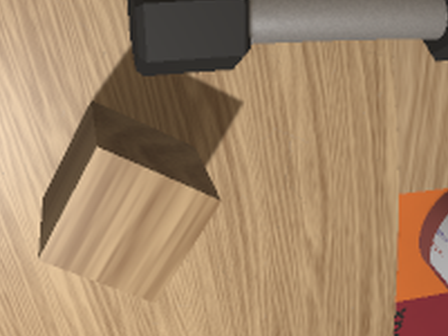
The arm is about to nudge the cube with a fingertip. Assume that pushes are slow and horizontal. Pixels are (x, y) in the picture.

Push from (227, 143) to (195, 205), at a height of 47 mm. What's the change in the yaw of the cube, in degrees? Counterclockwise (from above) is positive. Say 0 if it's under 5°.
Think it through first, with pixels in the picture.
In the picture, it goes mostly down.
The center of mass is at (123, 199). Projected to the push's height, it's at (126, 219).
The push's line passes right of the center of mass.
Pushing down, right of the center of mass, turns it clockwise.
Answer: -20
